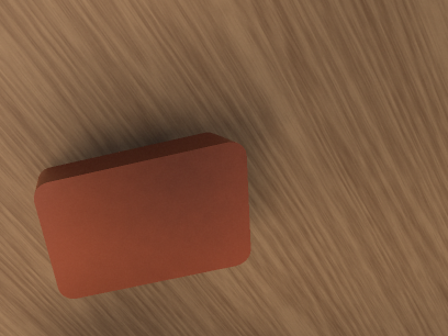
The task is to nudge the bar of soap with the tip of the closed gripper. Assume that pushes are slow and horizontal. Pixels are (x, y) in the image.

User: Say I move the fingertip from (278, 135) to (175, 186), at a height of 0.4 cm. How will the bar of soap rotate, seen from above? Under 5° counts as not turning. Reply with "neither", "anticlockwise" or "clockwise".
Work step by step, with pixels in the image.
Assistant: In the image, it goes mostly left.
The center of mass is at (140, 215). Projected to the push's height, it's at (137, 209).
The push's line passes through the center of mass.
Pushing left, through the center of mass, slides it with almost no turn.
Answer: neither
